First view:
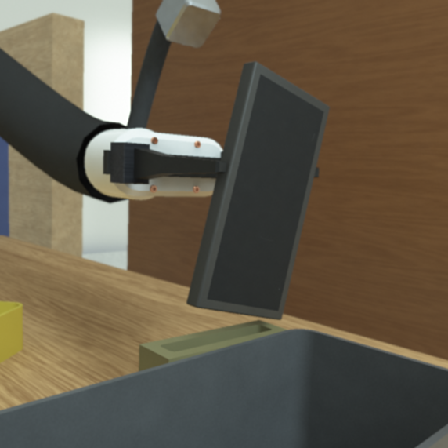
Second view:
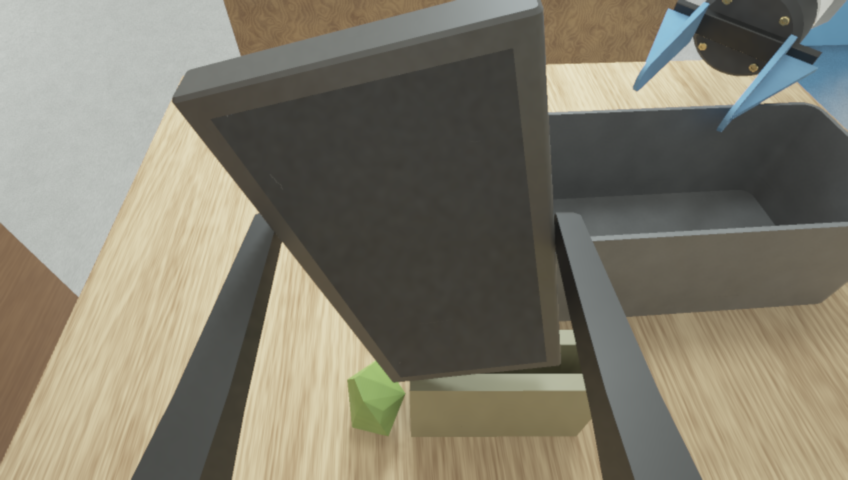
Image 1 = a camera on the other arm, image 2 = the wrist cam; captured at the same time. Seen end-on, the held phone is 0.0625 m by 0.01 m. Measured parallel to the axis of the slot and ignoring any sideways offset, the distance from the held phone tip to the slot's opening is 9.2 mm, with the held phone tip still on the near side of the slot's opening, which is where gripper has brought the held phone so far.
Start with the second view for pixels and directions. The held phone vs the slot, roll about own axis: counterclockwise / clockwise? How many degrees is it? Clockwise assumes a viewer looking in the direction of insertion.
0.0°
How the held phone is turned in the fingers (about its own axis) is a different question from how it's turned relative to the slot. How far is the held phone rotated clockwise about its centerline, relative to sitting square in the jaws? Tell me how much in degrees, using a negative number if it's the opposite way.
-0.1
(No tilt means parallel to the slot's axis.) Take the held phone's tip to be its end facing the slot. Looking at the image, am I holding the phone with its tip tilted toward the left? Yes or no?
No
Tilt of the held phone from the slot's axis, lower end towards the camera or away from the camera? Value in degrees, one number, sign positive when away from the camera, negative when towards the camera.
5.6
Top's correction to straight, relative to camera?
5.6° away from the camera.
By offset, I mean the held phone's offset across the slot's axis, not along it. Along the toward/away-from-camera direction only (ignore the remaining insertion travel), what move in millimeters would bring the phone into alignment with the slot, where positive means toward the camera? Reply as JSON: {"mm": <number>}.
{"mm": -10.4}
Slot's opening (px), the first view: (219, 337)
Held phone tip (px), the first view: (236, 312)
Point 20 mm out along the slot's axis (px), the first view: (221, 298)
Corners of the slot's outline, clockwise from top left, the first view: (158, 345), (258, 324), (273, 329), (172, 352)
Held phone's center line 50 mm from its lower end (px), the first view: (257, 222)
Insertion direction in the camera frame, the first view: [-0.05, 0.99, 0.12]
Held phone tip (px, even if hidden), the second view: (472, 362)
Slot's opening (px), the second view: (508, 359)
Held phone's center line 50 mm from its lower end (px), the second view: (444, 291)
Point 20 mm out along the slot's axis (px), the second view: (517, 334)
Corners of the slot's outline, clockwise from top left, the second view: (426, 344), (587, 344), (594, 373), (426, 374)
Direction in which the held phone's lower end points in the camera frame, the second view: [0.24, 0.61, 0.76]
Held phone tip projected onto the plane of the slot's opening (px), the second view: (470, 372)
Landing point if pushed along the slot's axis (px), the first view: (235, 329)
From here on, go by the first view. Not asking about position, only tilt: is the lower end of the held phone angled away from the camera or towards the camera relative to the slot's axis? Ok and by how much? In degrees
Towards, 9.9°
